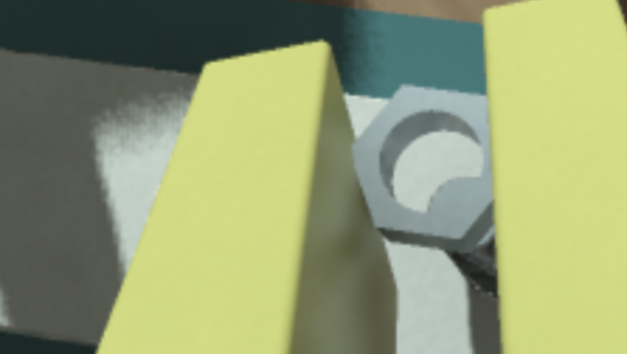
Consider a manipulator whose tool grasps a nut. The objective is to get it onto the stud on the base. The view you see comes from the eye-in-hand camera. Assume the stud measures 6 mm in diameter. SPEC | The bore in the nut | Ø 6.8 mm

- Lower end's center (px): [442, 179]
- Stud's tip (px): [464, 213]
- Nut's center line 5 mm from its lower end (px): [431, 161]
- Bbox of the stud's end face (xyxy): [426, 175, 502, 251]
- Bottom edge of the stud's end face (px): [464, 251]
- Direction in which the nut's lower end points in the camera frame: [0.15, 0.27, 0.95]
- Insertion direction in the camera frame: [0.15, 0.26, 0.95]
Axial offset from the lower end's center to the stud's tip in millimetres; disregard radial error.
Hard to tell when looking along the axis: about 2 to 15 mm. A look from the side would help.
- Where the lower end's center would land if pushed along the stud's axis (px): [465, 216]
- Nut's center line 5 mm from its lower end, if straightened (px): [431, 161]
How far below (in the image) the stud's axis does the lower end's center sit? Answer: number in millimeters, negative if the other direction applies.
0.3
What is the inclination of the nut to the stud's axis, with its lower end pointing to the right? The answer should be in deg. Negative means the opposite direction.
-0.1
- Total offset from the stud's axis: 0.3 mm
